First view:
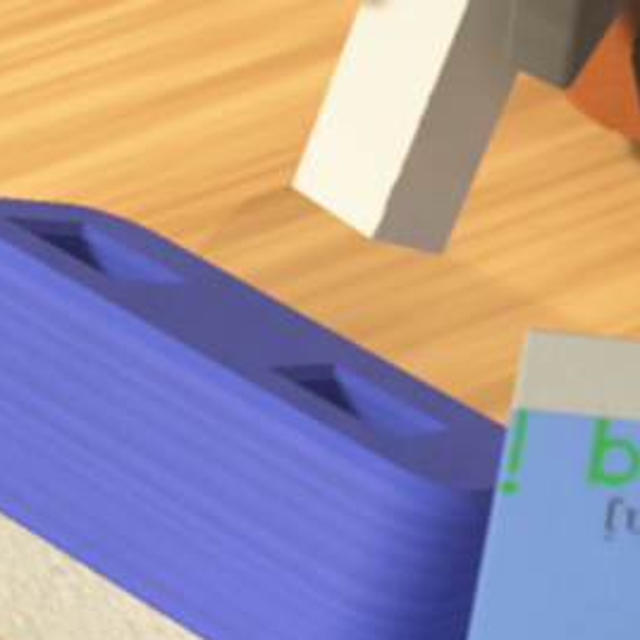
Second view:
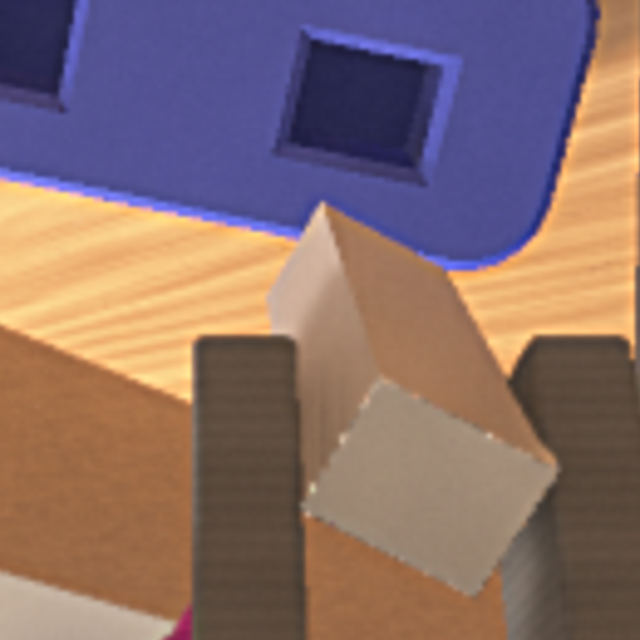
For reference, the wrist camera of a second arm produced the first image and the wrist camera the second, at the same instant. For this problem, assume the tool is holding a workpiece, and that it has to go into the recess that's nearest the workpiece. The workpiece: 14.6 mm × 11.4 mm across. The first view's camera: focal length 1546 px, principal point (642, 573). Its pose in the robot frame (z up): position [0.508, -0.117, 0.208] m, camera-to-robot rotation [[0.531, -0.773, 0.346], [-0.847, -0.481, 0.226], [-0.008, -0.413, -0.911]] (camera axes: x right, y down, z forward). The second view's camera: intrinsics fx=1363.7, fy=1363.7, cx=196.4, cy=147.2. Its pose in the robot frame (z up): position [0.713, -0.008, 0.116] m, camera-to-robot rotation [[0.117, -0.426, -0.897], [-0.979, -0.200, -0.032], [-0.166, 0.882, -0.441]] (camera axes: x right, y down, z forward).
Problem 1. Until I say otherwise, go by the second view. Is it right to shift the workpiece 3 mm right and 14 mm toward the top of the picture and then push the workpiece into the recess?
No. Twist the workpiece 17° counterclockwise, as seen from its back end. Then make that move, and guide it straight in.

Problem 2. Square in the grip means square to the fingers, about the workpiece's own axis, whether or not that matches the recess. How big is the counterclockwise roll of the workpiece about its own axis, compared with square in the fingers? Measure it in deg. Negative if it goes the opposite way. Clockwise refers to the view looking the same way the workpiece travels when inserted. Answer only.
-29
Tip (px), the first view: (367, 221)
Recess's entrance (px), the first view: (361, 399)
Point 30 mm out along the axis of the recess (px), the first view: (449, 177)
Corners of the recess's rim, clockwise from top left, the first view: (283, 372), (337, 368), (436, 424), (388, 431)
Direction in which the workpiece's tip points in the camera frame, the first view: [-0.42, 0.86, 0.30]
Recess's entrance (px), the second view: (367, 107)
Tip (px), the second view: (355, 281)
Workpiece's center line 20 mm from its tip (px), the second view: (380, 354)
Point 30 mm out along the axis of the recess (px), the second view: (401, 167)
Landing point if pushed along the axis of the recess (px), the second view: (335, 220)
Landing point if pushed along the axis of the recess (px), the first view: (297, 403)

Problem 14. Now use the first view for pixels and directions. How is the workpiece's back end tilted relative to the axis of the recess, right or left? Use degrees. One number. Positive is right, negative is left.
+1

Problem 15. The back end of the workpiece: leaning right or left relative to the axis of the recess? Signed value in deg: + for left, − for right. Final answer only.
-1
